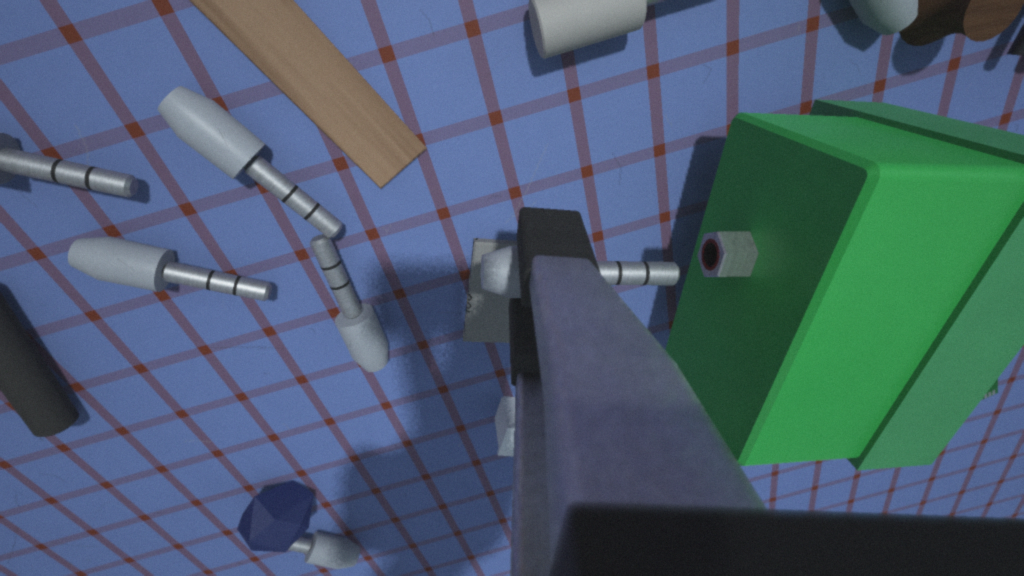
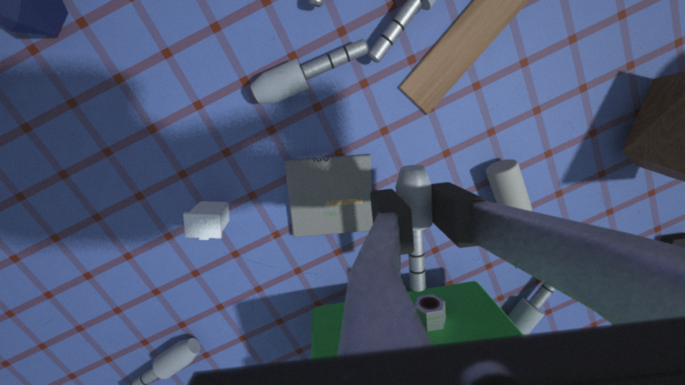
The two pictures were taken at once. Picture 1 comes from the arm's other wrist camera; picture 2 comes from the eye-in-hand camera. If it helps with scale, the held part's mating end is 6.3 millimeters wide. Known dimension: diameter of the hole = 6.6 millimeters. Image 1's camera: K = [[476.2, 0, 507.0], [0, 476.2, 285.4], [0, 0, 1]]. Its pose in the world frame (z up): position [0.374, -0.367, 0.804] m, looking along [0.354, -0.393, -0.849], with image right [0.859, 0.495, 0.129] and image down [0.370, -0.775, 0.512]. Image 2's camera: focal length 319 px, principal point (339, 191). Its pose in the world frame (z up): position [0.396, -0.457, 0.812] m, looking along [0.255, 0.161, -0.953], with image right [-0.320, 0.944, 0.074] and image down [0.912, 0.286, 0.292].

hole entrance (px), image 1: (710, 254)
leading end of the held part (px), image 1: (675, 273)
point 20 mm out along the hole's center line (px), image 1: (639, 255)
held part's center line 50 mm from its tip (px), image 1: (492, 271)
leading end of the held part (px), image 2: (417, 288)
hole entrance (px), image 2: (429, 303)
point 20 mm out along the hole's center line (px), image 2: (427, 262)
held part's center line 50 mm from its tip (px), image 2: (412, 174)
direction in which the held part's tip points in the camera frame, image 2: [0.11, 0.95, 0.30]
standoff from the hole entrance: 9.2 mm
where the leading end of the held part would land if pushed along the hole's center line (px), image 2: (419, 306)
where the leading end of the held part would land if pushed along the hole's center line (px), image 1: (707, 273)

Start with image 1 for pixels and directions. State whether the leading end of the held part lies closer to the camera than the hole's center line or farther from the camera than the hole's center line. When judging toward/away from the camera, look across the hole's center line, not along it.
farther

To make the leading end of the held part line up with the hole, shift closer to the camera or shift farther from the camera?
closer

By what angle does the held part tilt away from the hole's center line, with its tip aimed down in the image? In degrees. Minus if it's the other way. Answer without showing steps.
+1

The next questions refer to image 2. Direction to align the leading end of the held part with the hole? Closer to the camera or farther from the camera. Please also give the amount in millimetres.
farther, 2.7 mm

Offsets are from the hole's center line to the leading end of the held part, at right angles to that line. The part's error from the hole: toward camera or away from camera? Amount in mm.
Toward camera, 2.7 mm.
